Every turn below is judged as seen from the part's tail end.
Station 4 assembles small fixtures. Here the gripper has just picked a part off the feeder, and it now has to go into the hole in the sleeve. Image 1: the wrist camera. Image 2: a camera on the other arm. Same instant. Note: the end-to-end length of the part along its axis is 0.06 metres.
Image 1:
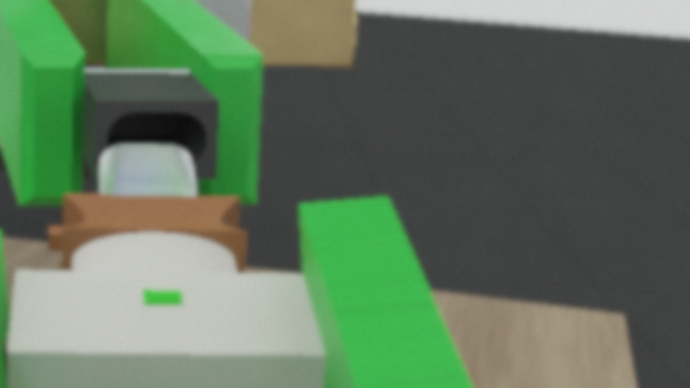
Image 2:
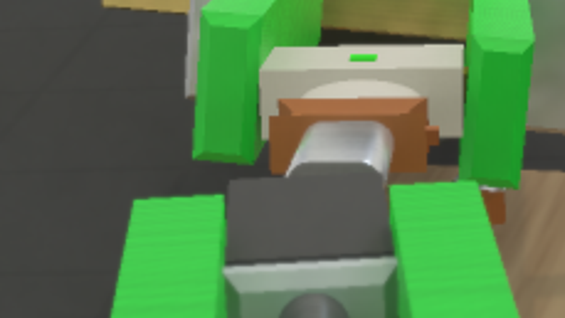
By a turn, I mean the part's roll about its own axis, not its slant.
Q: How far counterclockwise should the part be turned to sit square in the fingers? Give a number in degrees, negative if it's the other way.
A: 6
